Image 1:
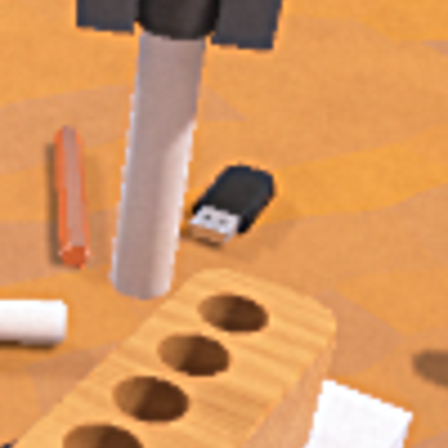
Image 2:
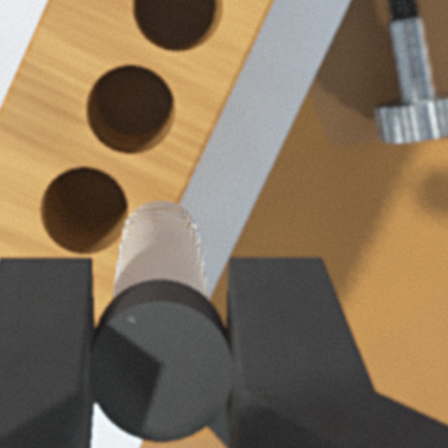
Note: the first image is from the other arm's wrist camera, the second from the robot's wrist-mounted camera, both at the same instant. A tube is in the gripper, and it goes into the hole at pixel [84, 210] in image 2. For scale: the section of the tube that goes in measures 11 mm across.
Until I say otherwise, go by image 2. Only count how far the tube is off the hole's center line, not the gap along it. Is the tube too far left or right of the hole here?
right
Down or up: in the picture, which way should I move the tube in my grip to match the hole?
up
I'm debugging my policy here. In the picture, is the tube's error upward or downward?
Downward
